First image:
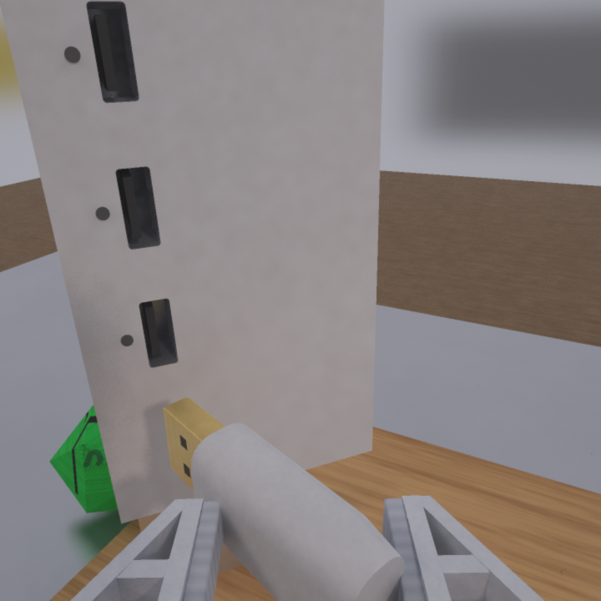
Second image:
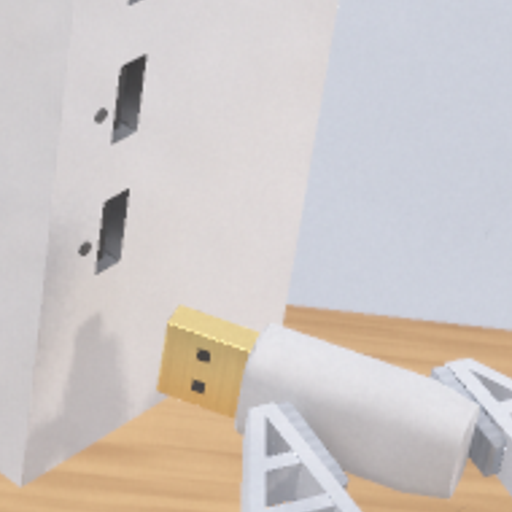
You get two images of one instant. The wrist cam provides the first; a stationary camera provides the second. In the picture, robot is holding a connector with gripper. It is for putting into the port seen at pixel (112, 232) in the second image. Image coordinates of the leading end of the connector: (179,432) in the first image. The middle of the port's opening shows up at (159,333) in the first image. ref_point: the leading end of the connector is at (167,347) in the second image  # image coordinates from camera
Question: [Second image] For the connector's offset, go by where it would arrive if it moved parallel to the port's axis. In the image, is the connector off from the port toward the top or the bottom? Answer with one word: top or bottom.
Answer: bottom
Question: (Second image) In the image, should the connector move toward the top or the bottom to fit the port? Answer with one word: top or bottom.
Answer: top
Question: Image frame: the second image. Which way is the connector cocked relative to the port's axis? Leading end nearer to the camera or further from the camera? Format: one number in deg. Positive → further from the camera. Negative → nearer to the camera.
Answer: -16
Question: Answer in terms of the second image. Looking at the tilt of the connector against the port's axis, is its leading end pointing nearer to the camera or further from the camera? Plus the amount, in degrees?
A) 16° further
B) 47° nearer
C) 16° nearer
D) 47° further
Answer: C
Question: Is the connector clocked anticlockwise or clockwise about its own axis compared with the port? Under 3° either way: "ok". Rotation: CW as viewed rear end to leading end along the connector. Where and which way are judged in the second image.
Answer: ok
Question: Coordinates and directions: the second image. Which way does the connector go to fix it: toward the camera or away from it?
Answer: Toward the camera, 9 mm.
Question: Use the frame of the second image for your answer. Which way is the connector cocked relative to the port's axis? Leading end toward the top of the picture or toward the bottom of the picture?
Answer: Down
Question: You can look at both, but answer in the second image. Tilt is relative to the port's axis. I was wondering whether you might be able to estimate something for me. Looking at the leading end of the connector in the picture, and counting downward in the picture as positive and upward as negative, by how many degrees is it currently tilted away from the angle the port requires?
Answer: +15°
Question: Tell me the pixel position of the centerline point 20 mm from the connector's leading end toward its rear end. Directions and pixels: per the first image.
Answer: (255,501)
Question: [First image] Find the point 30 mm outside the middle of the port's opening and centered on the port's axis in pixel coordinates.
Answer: (190,440)
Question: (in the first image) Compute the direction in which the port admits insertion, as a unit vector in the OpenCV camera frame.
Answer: [-0.36, -0.38, 0.85]
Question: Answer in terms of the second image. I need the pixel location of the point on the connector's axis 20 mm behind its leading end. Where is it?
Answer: (308,397)
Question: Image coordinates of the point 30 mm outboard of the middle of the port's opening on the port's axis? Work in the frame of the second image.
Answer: (281,347)
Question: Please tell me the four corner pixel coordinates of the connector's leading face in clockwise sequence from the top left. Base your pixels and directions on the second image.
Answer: (179,303), (167,372), (155,391), (166,321)
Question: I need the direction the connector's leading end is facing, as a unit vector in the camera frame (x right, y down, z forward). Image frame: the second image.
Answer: [-0.91, -0.33, 0.25]
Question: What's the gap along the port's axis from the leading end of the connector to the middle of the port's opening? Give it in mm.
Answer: 12 mm
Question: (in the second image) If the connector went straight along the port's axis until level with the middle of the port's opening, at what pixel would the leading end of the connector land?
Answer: (102,302)
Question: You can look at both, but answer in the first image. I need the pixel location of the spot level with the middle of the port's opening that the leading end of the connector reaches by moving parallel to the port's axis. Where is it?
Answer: (168,393)
